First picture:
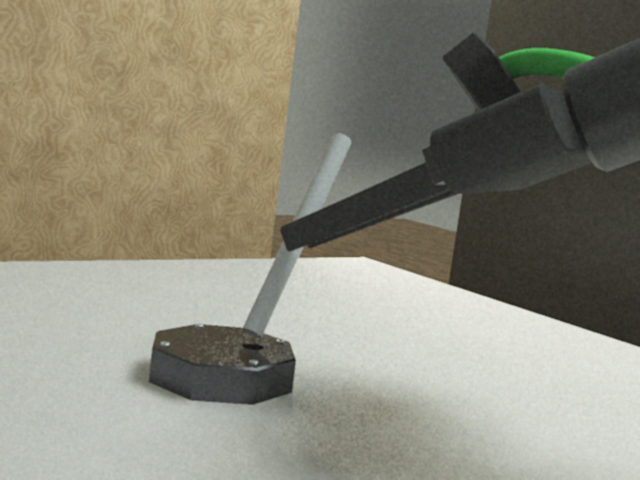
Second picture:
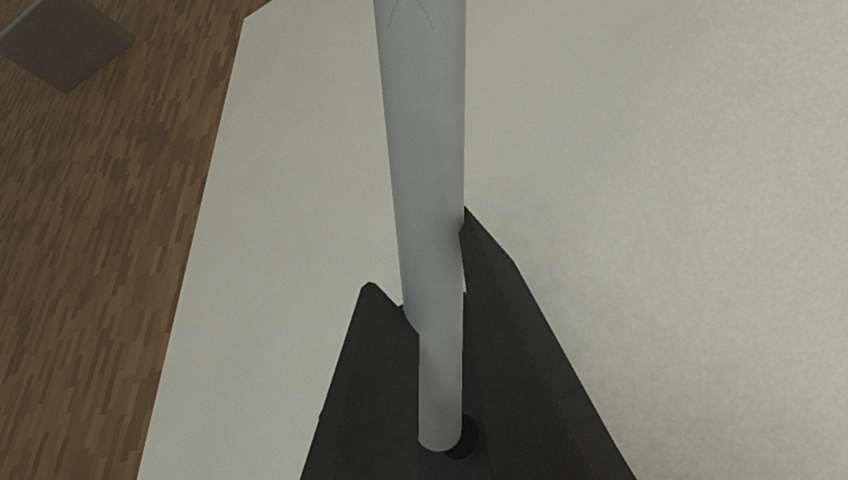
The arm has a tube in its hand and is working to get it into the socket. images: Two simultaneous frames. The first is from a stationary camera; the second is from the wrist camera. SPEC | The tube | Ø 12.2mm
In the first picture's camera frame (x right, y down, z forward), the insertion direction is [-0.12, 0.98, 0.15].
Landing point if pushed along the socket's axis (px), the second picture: (454, 435)
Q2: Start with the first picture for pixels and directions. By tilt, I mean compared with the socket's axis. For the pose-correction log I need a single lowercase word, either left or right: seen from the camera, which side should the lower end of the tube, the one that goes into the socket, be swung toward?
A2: right
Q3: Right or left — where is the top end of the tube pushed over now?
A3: It is pushed over to the right.
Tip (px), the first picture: (251, 333)
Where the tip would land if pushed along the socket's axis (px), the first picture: (250, 346)
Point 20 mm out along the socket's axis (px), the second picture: (417, 419)
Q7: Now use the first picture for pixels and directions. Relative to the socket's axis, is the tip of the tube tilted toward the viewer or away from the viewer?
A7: Toward
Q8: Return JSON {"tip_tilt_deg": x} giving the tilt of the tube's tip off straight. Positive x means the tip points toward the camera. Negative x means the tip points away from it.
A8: {"tip_tilt_deg": 30}
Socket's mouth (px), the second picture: (459, 436)
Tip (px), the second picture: (438, 429)
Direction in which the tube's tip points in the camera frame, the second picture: [0.04, 0.69, 0.73]
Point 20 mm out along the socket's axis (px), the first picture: (257, 311)
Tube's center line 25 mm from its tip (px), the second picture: (436, 380)
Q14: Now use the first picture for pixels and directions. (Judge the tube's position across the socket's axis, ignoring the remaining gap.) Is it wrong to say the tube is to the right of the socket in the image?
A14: Yes
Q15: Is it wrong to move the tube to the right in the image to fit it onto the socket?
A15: No
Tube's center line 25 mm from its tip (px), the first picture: (270, 293)
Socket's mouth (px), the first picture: (253, 346)
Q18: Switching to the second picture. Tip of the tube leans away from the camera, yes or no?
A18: Yes
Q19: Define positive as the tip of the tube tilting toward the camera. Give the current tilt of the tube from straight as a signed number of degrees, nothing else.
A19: -25
